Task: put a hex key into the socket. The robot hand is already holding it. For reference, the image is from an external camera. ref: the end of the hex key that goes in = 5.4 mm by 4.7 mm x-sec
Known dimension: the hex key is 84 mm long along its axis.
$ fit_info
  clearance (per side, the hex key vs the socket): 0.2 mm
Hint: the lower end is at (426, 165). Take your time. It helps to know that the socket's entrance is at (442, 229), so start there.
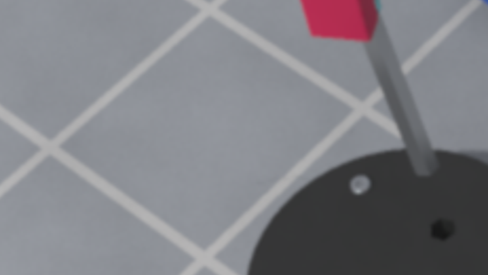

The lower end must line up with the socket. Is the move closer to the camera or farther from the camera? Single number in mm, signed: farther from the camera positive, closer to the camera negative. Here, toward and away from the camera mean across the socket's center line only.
+0.7
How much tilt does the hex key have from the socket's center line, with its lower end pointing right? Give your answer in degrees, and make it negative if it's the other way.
+3.7
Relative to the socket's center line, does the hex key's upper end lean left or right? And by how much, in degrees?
3.7° left
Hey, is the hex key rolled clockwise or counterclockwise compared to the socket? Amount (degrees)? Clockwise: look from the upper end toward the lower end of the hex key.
12.0° counterclockwise
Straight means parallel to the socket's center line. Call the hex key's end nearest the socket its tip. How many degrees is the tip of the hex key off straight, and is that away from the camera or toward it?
6.1°, away from the camera
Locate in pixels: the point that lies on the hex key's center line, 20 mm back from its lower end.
(405, 113)
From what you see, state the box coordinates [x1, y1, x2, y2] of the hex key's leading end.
[413, 154, 439, 176]
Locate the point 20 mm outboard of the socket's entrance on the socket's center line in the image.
(428, 172)
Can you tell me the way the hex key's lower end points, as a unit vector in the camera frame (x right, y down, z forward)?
[0.07, 0.47, 0.88]
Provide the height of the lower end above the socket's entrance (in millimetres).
23.1
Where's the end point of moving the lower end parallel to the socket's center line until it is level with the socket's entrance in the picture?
(443, 231)
